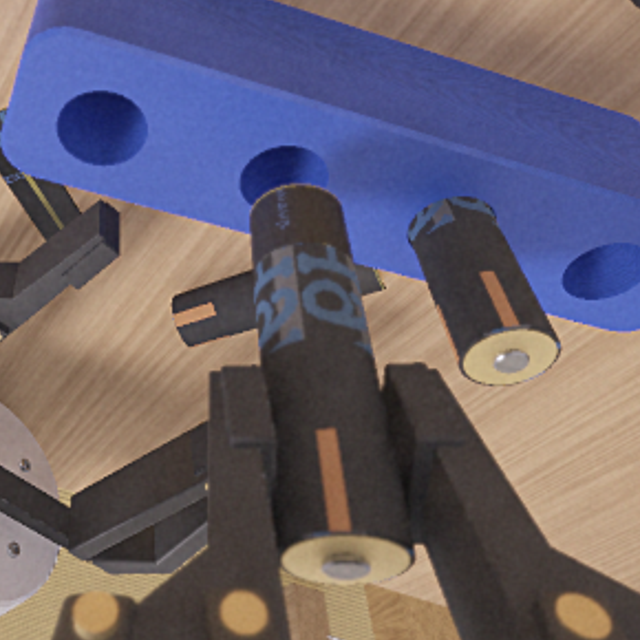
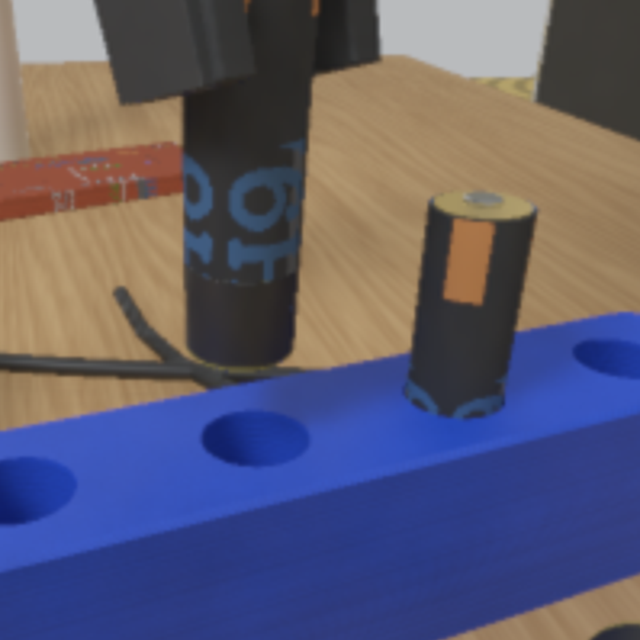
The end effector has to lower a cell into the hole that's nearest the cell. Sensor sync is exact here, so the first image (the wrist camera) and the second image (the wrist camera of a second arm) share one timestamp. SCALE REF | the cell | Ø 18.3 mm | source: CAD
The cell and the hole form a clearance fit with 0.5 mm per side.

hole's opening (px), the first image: (283, 181)
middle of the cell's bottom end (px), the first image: (295, 216)
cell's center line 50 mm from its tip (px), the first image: (329, 455)
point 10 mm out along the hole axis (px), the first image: (289, 211)
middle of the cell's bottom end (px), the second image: (239, 345)
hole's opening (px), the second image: (255, 437)
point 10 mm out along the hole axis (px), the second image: (256, 386)
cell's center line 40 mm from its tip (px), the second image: (246, 94)
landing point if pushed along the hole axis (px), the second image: (239, 428)
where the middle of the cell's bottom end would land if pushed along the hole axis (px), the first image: (284, 166)
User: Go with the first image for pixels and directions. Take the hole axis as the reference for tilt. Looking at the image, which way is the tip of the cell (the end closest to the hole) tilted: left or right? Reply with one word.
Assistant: right
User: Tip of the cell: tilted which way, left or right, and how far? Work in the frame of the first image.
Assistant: 3° to the right
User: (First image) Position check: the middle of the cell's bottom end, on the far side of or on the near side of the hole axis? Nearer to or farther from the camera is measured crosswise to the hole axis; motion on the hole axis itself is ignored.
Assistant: near side
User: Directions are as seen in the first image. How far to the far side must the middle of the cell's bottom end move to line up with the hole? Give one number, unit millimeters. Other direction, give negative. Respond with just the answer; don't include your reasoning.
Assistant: 3.9
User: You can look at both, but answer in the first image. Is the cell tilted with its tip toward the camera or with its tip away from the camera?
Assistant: It's tilted 3° with its tip toward the camera.
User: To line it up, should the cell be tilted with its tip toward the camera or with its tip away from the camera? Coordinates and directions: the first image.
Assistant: Tilt it 3° with its tip away from the camera.
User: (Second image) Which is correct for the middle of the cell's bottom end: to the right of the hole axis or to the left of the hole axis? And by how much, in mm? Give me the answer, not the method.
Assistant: left, 2.9 mm
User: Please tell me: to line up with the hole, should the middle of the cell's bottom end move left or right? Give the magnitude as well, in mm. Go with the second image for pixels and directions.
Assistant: right, 2.9 mm
